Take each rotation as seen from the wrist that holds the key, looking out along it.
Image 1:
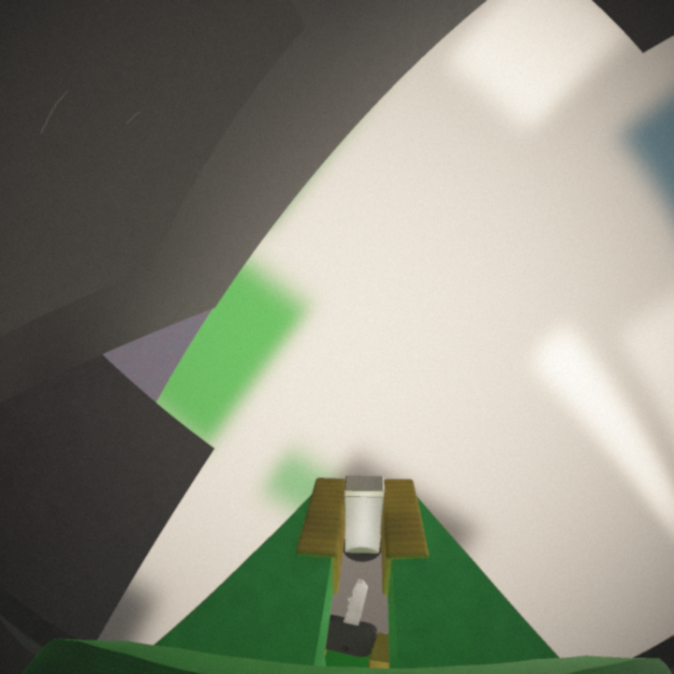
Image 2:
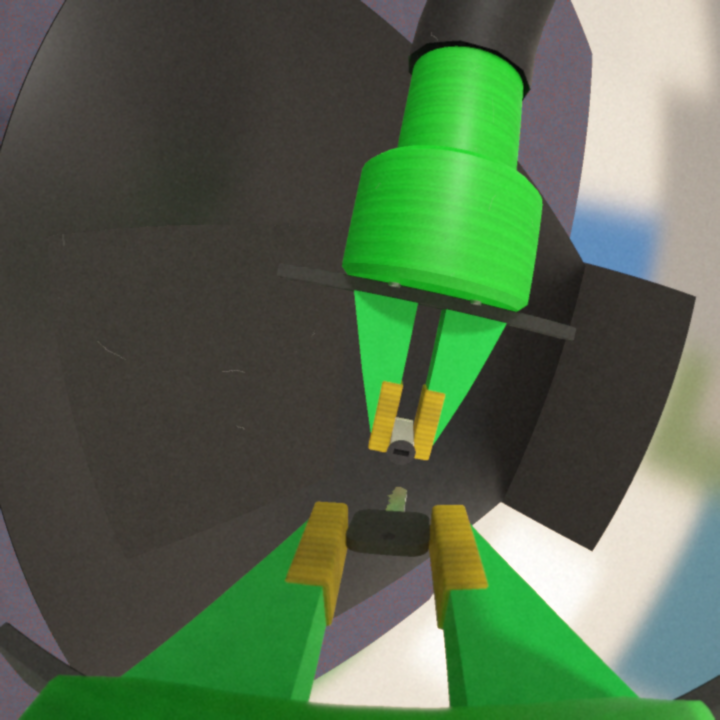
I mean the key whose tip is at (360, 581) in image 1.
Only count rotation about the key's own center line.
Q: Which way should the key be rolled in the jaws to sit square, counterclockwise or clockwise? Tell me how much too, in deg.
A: 1 degree counterclockwise
